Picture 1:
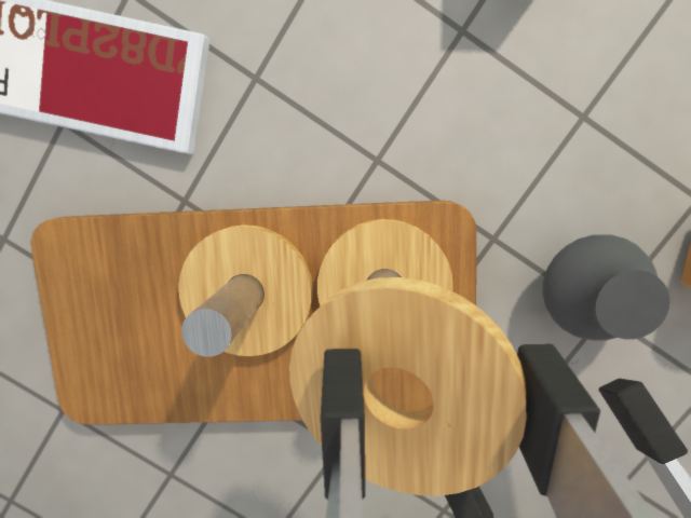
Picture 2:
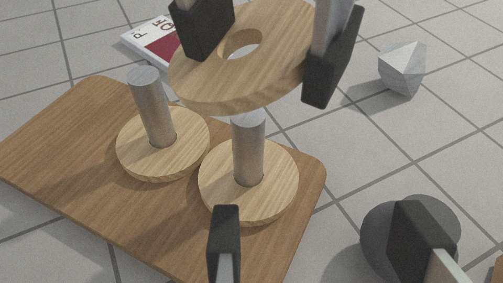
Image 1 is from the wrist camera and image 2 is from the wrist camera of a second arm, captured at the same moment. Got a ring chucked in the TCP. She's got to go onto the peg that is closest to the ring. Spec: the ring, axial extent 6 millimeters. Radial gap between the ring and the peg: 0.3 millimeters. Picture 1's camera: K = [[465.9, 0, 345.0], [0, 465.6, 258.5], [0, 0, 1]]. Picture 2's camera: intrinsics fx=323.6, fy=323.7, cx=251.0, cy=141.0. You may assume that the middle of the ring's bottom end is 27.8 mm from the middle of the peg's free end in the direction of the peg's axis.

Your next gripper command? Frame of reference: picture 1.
Tilt the ring's tail end 19° right and 6° closer to the camera, pivoting on its leading end. Move the ring 1 mm left and 3 mm closer to the camera. Then slide it straight on.
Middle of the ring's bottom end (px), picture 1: [404, 382]
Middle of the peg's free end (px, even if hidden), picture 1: [391, 327]
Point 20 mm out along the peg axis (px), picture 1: [396, 356]
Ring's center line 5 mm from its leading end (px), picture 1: [398, 396]
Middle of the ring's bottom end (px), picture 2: [246, 58]
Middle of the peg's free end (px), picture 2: [247, 114]
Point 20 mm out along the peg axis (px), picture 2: [247, 72]
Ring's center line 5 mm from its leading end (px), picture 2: [240, 45]
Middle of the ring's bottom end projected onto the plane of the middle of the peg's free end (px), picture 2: [247, 119]
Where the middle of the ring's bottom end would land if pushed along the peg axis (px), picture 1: [395, 336]
